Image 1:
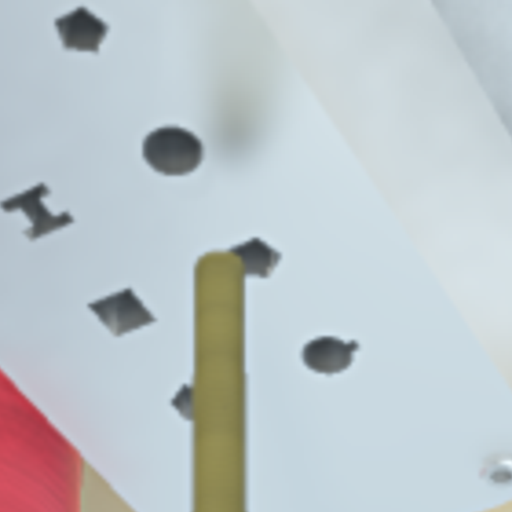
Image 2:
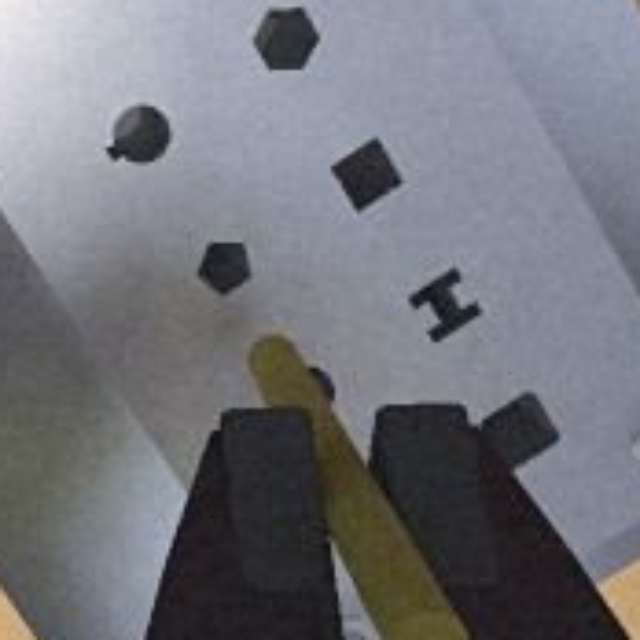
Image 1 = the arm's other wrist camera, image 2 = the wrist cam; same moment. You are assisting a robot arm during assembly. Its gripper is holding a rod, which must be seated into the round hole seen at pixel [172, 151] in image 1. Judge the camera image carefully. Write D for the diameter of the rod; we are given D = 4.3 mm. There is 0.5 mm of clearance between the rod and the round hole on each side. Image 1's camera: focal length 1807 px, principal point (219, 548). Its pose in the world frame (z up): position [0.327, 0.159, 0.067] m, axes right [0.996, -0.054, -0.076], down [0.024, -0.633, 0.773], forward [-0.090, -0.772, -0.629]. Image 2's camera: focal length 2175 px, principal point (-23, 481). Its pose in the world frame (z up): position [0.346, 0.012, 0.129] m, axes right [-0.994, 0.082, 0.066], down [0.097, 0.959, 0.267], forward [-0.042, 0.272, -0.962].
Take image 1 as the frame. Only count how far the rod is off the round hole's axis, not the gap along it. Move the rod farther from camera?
No
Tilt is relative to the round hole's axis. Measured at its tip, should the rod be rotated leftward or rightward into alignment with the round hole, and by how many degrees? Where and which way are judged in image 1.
Rightward, 4°
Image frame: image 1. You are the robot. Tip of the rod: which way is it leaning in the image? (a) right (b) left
b
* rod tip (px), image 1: (219, 269)
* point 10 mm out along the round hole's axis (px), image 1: (161, 227)
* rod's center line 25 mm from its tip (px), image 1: (219, 487)
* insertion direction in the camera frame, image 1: [0.08, -0.77, 0.63]
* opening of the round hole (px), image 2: (305, 395)
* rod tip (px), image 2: (272, 359)
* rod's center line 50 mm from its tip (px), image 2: (369, 537)
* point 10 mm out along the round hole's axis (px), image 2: (329, 422)
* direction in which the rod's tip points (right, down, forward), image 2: [0.01, -0.28, 0.96]
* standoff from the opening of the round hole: 9 mm
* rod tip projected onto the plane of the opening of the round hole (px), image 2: (253, 338)
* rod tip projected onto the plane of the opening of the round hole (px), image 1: (226, 202)
